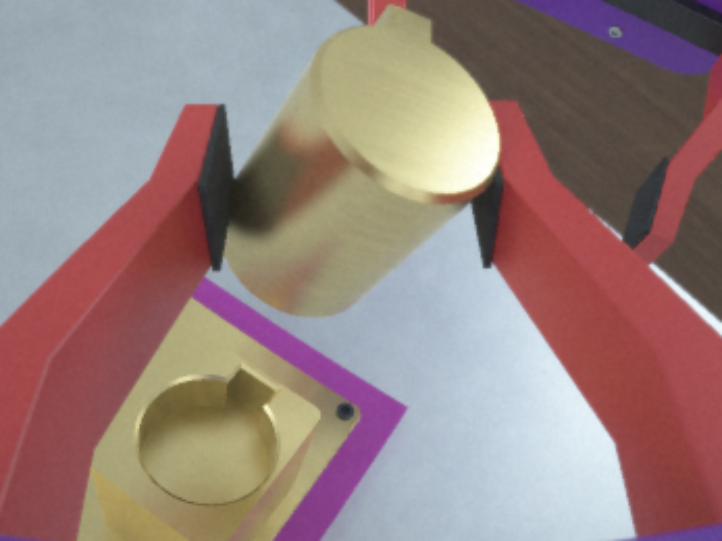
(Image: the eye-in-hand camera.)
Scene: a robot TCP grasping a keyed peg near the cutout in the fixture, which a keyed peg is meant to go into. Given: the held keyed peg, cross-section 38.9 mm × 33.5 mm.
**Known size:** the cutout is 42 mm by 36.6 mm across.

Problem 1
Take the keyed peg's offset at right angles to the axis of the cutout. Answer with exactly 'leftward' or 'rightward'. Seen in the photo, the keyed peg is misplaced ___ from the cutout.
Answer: rightward

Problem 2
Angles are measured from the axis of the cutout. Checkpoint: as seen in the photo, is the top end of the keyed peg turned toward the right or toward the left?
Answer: right

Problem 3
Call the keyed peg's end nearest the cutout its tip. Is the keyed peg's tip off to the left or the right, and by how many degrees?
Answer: The left, 15°

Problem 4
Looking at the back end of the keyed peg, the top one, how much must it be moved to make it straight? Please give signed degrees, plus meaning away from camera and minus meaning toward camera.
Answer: +8°

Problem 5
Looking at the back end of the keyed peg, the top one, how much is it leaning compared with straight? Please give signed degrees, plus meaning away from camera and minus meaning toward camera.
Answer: -8°

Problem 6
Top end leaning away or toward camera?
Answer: toward

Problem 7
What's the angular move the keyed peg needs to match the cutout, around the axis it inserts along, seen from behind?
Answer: 31 degrees clockwise

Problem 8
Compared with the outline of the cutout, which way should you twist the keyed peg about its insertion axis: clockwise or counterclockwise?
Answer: Twist it clockwise.

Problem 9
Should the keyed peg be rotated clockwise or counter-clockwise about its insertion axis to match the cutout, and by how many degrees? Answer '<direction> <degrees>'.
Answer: clockwise 31

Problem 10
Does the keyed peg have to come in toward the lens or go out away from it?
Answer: in
